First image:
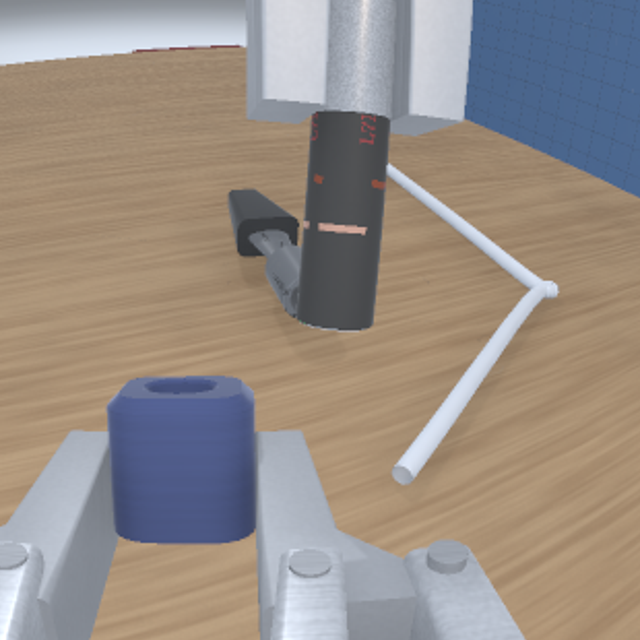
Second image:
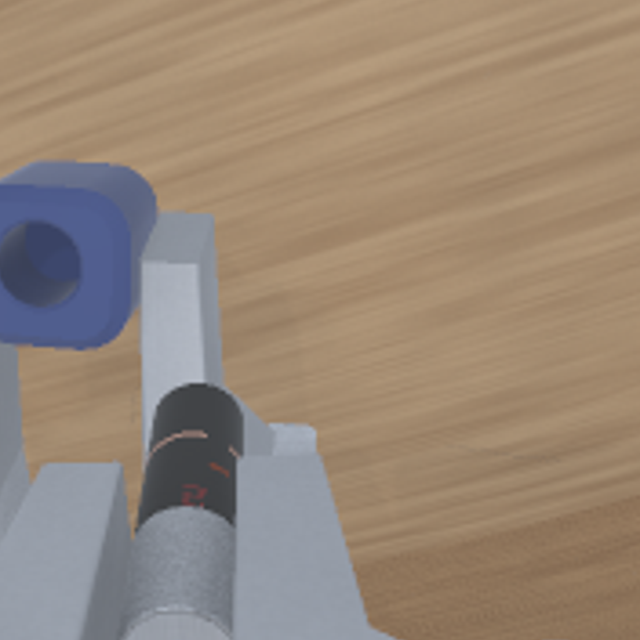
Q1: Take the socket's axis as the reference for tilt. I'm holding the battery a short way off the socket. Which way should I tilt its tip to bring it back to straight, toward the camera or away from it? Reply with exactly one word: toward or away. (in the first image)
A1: toward
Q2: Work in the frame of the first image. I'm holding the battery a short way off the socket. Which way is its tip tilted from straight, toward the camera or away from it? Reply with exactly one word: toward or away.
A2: away
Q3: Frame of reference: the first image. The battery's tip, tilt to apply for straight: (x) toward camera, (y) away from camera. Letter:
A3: x
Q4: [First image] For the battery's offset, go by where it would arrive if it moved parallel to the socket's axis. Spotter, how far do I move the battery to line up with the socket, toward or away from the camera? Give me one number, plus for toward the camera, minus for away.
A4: -14.3 mm
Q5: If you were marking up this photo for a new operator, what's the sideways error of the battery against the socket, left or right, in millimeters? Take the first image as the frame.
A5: Right, 22.4 mm
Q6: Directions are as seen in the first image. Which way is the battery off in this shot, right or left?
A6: It's off to the right.
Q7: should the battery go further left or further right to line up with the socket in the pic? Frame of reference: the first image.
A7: further left
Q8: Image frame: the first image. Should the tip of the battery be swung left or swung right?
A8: It should be swung right.
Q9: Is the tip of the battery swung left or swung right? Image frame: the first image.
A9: It's swung left.
